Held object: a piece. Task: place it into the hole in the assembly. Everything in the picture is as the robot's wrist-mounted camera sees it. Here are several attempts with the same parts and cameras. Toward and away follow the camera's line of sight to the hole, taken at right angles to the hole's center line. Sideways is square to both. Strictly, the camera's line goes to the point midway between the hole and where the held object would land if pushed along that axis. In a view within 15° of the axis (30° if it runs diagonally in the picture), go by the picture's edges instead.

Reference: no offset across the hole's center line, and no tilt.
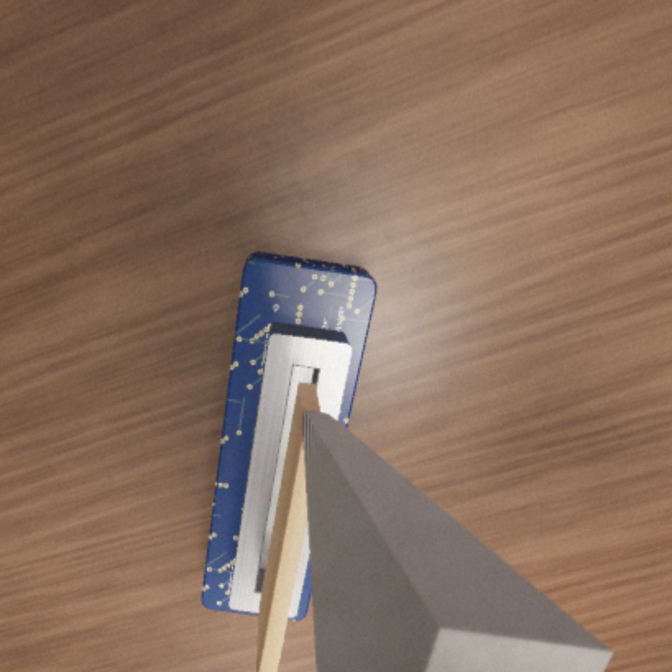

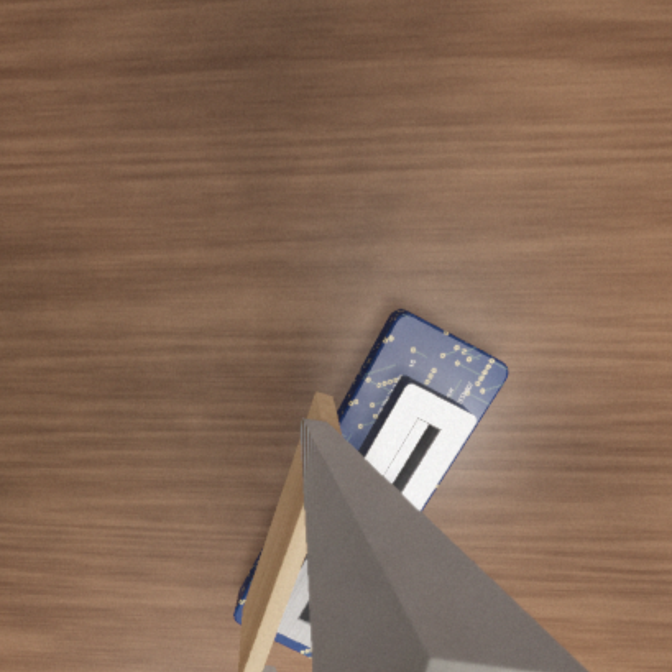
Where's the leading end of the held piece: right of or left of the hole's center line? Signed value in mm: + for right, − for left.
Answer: -22.1

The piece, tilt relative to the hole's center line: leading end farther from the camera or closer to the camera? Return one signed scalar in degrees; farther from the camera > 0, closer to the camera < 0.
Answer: -6

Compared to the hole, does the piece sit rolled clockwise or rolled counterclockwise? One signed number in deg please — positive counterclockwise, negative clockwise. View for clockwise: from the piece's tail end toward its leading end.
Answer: 10

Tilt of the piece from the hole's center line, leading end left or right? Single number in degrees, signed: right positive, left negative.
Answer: -3

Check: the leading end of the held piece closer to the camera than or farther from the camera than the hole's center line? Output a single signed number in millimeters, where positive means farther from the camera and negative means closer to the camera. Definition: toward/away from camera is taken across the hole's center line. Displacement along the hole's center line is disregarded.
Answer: -11.6

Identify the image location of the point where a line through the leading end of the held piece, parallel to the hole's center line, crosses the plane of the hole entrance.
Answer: [285, 495]

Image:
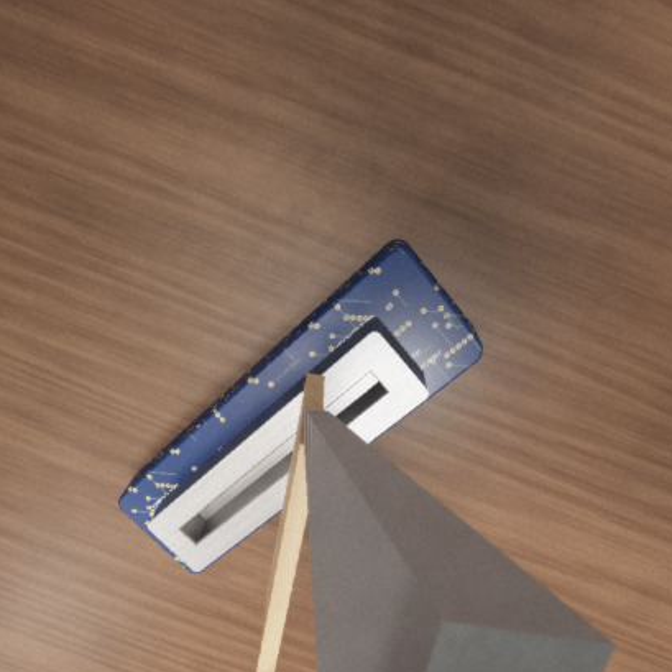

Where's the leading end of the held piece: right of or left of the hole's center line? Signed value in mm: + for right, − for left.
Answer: 6.4

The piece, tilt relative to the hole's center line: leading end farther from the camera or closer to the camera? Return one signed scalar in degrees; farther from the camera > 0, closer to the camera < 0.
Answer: -4

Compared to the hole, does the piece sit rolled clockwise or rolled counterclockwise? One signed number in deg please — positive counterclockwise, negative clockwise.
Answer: 38

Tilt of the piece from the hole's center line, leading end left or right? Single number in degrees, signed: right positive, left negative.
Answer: -3

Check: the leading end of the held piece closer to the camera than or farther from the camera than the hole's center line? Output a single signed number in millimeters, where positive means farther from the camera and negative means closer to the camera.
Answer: 4.5

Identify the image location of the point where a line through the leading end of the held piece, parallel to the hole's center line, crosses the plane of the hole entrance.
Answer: [294, 486]

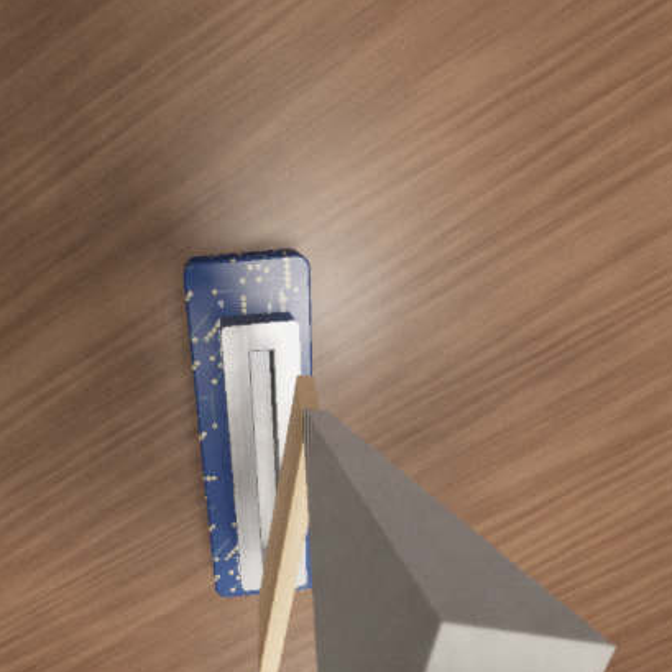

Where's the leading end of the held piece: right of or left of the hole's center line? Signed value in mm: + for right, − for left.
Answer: 2.3

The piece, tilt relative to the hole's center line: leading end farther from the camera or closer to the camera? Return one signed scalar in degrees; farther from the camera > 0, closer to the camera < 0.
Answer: -5

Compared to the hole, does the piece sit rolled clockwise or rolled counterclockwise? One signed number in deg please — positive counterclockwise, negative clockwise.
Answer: -11

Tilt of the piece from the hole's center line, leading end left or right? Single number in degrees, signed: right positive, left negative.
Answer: 6

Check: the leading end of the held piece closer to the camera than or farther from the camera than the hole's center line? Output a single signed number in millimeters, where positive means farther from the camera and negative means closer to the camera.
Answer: -1.7

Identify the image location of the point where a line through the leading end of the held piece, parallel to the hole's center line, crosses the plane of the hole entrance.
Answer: [274, 461]

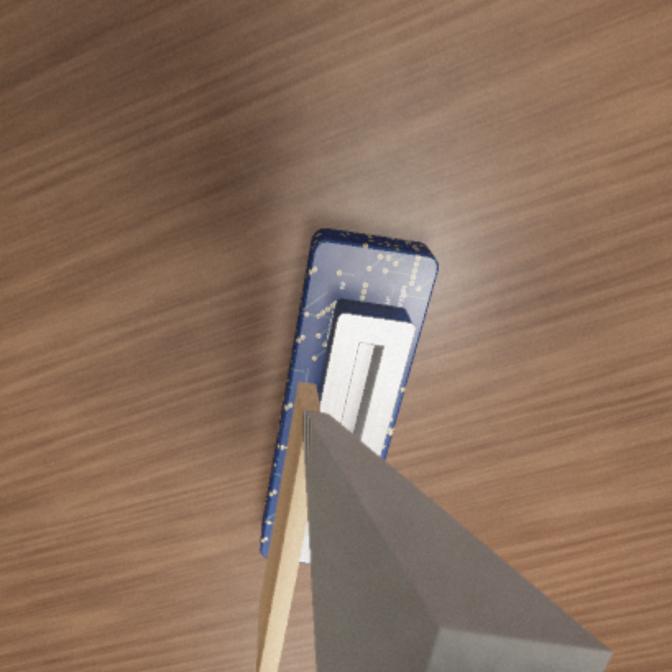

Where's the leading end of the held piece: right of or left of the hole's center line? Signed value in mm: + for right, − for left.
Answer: -17.9

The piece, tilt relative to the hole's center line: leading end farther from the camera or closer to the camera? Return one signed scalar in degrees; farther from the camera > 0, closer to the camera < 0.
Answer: 6

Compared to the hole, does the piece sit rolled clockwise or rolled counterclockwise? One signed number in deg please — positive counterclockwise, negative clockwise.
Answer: 0

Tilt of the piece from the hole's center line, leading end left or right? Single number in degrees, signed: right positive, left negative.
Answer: -2

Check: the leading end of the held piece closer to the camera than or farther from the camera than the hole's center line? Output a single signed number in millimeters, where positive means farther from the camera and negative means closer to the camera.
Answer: -3.7

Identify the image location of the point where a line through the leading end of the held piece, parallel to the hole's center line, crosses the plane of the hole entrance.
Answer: [285, 449]

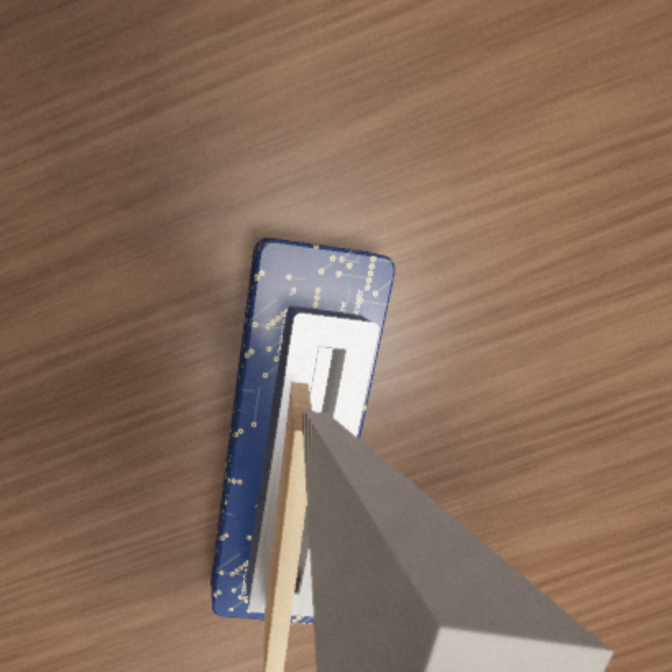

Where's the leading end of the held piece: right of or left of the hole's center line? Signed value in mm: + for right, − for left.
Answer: -8.2

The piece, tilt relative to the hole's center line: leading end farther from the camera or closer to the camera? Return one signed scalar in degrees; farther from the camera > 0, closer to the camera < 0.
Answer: 0

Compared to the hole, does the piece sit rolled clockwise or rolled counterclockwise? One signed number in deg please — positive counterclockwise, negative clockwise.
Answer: 3

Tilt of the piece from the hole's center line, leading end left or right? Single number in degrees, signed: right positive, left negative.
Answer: 7

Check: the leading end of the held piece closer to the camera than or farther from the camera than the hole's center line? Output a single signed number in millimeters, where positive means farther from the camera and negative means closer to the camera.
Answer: 3.1

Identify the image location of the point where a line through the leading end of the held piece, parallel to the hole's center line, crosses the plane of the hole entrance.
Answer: [283, 501]
